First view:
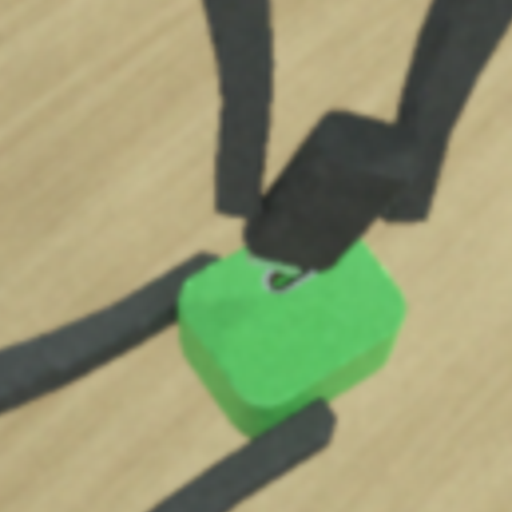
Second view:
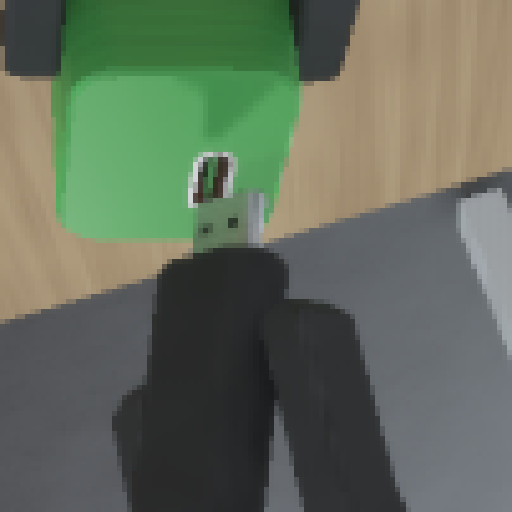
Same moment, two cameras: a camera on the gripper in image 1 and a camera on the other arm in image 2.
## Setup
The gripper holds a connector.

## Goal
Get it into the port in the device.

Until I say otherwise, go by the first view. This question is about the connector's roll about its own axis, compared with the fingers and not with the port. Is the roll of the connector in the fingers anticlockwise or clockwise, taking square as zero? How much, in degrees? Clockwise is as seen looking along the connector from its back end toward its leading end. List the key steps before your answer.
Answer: Across its leading end, its midline runs from (245, 256) to (301, 269)
Square in the fingers, that would run from (244, 259) to (301, 266)
So it's rolled about 7° clockwise
=> clockwise, 7°

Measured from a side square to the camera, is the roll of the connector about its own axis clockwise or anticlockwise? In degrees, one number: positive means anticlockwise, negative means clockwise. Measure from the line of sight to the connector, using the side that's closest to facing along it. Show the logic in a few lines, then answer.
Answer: Across its leading end, its midline runs from (245, 256) to (301, 269)
Square to the camera, that would run from (250, 243) to (296, 281)
So it's rolled about 30° anticlockwise
=> 30

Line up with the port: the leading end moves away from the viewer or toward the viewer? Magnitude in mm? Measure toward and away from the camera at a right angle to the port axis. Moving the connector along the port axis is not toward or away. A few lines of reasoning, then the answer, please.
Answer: The first view: leading end at (273, 262), port at (295, 270)
The second view: leading end at (230, 199), port at (211, 181)
Let g be the gap along the axis, d the offset away from the first view's camera, and s the offset to the right in the first view
s ≈ -3.2 mm
In the first view it looks 0.5 mm out along the axis: 0.42 g + 0.91 d + 0.02 s = 0.5
In the second view it looks 1.9 mm out along the axis: 0.81 g + 0.47 d + 0.34 s = 1.9
Solving: g = 4.5 mm, d = -1.5 mm
=> away, 1.5 mm

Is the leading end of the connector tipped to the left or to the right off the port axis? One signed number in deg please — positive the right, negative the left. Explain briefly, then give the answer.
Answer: Leading end at (273, 262)
30 mm back along its center line: (352, 166)
If it were straight, that would be at (288, 157)
The difference has a component of 64.9 px to the right
At about 8.39 px/mm, that's 64.9 / 8.39 = 7.7 mm
Its back end leans asin(7.7 / 30) = 15° that way, so its leading end points to the left
=> -15

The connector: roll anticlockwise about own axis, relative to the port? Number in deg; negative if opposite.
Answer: -41
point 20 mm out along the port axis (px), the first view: (306, 206)
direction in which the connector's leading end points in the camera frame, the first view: [-0.23, 0.31, 0.92]
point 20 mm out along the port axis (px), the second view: (228, 353)
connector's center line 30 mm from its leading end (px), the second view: (197, 497)
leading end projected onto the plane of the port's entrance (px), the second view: (226, 161)
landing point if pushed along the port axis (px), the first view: (271, 276)

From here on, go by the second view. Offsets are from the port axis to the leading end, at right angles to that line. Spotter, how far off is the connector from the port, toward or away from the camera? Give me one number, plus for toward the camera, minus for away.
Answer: +3.1 mm

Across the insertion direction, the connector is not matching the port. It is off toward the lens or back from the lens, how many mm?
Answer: Toward the lens, 3.1 mm.
